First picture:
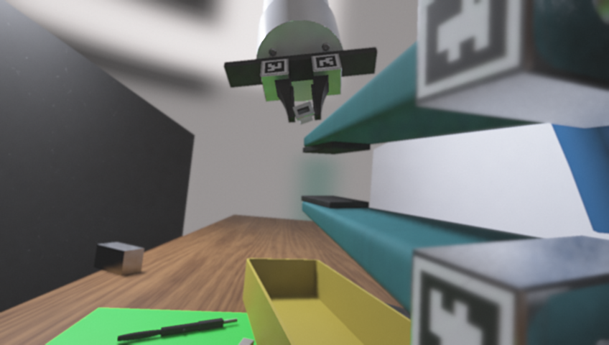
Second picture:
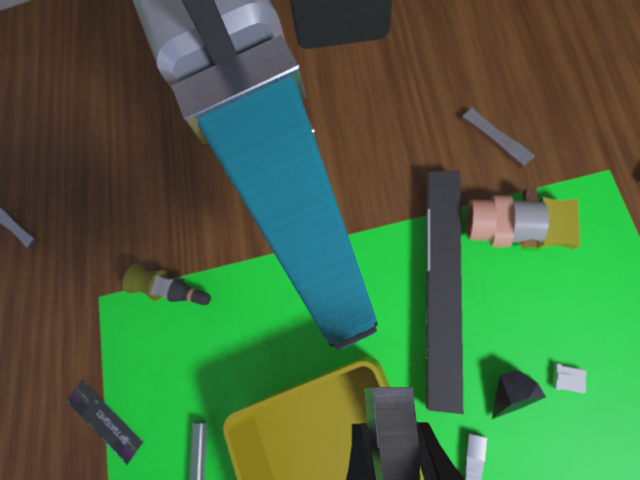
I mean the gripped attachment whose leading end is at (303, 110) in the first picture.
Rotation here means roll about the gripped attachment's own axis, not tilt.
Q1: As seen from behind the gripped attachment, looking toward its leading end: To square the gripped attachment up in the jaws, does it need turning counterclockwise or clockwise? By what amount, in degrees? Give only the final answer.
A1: Counterclockwise, 13.7°
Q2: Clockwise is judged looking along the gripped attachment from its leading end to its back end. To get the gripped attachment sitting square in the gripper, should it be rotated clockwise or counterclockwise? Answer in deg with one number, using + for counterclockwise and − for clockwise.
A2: -13.7
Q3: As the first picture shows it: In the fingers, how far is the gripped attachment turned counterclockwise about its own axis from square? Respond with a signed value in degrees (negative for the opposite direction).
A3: 13.7
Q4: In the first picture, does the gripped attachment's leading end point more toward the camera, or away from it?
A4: Toward
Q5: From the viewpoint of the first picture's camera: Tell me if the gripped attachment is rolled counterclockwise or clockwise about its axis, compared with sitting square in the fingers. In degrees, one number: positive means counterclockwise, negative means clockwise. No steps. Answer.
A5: 13.7
